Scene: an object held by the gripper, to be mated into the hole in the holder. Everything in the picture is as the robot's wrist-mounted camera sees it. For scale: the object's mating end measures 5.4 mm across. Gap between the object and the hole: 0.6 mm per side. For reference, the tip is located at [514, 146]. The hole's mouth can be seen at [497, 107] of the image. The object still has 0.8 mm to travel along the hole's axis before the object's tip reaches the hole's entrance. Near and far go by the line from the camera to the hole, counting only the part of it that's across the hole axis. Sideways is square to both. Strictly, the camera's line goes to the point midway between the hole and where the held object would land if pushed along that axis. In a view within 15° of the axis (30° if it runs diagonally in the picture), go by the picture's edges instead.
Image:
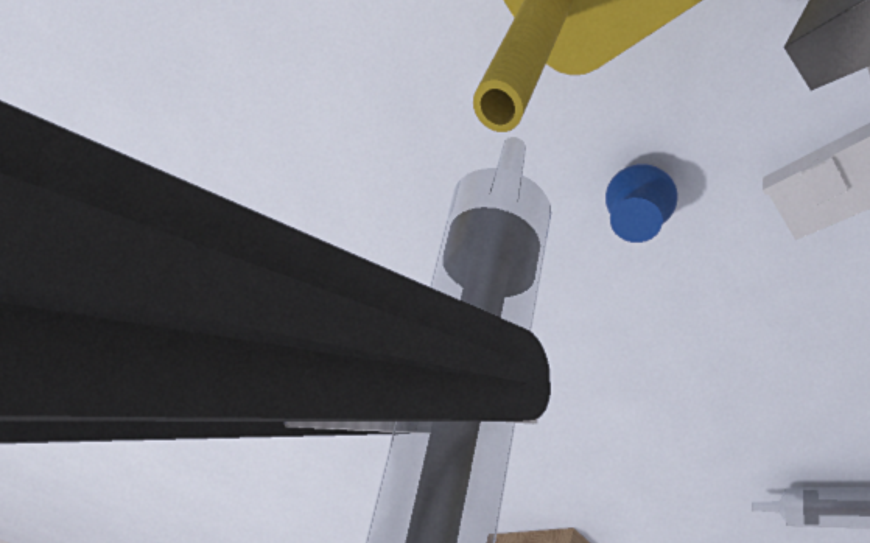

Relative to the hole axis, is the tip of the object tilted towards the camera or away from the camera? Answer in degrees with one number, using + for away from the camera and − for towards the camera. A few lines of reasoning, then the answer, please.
If it were straight, the object would be seen about 35° from end-on
It's seen about 43° from end-on
Its tail end leans 43 - 35 = 8° away from the camera, so its tip points towards the camera
Answer: -8
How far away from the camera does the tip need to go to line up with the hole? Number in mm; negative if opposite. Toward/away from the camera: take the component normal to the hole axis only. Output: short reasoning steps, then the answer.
Tip at [514, 146], hole at [497, 107]
Gap along the axis ≈ 0.8 mm
Pushed straight in, it lands at [515, 144]
Its miss has a component of 22.7 px away from the camera
Scale that way ≈ 4.91 px/mm
Offset = 22.7 / 4.91 = 4.6 mm
Answer: -4.6
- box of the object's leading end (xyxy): [503, 137, 526, 155]
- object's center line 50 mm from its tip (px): [465, 378]
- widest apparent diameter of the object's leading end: 23 px
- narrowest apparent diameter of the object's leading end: 18 px
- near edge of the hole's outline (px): [504, 91]
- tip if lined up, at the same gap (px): [496, 109]
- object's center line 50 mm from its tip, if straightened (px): [430, 340]
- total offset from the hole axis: 7.4 mm
